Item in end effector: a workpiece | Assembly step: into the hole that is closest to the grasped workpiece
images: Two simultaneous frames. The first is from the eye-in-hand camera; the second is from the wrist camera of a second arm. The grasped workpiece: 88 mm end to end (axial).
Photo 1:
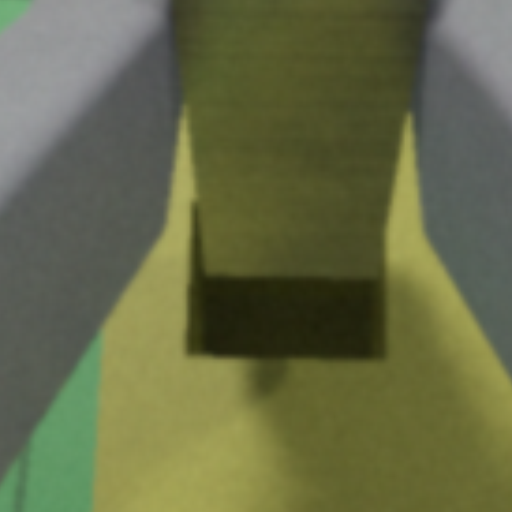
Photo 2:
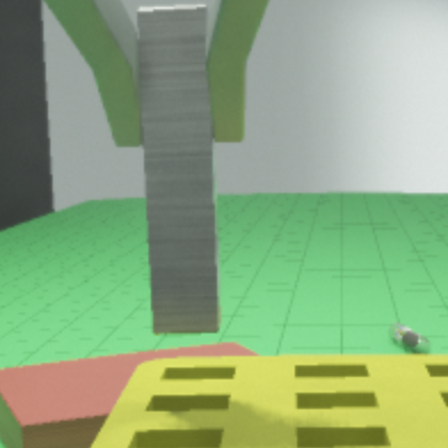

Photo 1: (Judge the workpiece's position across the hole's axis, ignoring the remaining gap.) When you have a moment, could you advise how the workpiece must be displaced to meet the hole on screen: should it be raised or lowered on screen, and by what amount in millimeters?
Lowered, 1.9 mm

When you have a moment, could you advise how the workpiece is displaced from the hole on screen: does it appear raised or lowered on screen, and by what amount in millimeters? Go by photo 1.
Raised, 1.9 mm
